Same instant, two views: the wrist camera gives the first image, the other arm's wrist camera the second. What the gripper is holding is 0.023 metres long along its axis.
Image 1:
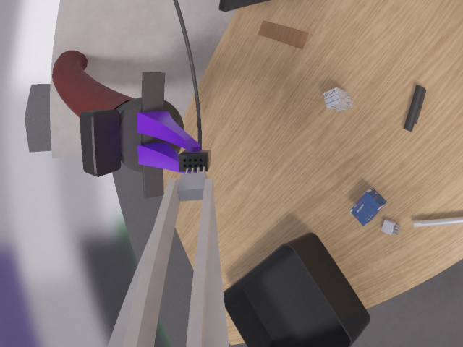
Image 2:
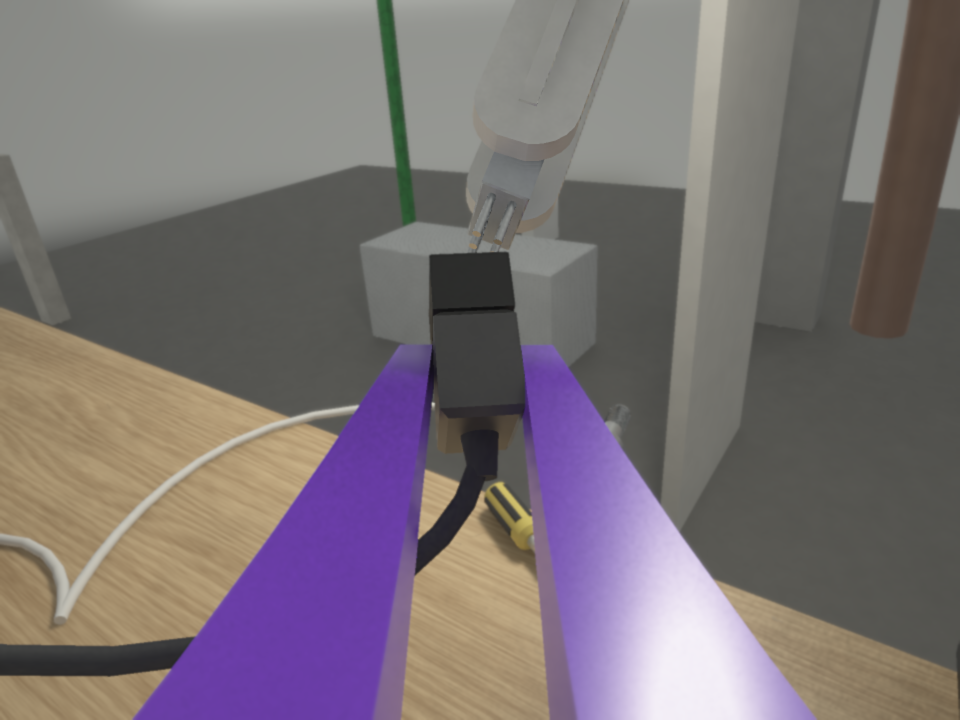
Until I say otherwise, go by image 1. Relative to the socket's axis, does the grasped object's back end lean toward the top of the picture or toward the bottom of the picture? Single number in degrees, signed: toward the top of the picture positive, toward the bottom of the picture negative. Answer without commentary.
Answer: -23
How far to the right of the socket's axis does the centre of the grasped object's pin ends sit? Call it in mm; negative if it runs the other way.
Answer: 3.3
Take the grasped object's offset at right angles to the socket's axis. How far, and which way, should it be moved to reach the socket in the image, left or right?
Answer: 3.3 mm left
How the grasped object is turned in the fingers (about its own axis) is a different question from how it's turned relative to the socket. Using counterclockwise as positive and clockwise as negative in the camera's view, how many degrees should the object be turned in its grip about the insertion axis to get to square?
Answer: -6°
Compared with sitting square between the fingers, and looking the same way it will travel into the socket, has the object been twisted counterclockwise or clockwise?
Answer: counterclockwise
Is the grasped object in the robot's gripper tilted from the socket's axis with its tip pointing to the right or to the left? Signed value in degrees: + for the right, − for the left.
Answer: -1
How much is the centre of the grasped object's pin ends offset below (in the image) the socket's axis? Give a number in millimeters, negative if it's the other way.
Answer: 3.3
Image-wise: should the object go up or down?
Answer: Up
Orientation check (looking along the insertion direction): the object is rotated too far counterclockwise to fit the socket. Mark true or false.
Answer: True
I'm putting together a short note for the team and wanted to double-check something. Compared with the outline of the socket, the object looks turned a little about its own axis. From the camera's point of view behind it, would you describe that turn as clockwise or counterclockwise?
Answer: Counterclockwise
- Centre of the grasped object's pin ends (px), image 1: (196, 170)
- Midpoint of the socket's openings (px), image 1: (192, 163)
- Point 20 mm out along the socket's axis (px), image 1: (186, 169)
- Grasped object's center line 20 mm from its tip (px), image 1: (192, 192)
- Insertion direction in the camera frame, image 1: [0.01, -0.23, 0.97]
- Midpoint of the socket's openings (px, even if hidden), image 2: (465, 284)
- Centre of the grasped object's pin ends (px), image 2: (481, 255)
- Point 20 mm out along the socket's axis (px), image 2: (455, 179)
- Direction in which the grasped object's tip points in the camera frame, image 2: [-0.31, 0.85, -0.42]
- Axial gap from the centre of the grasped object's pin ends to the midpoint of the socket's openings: 7.1 mm
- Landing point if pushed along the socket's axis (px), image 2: (485, 294)
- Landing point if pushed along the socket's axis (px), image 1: (198, 168)
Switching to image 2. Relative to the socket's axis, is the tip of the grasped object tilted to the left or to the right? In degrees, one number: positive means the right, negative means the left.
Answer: -23
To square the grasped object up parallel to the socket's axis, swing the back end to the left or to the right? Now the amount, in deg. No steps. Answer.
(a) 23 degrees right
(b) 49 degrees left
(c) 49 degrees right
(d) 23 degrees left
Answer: d
